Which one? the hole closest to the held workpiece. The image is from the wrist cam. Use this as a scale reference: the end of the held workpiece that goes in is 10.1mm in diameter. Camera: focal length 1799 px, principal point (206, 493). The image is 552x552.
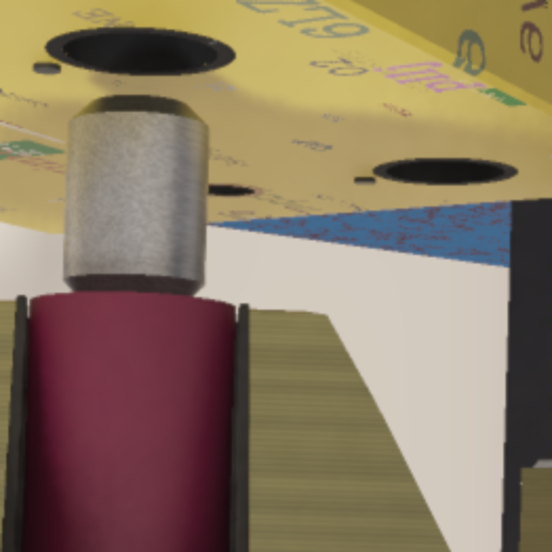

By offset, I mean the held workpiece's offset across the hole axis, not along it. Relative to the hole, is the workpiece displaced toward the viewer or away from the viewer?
Away from the viewer
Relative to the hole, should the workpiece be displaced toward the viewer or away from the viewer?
Toward the viewer
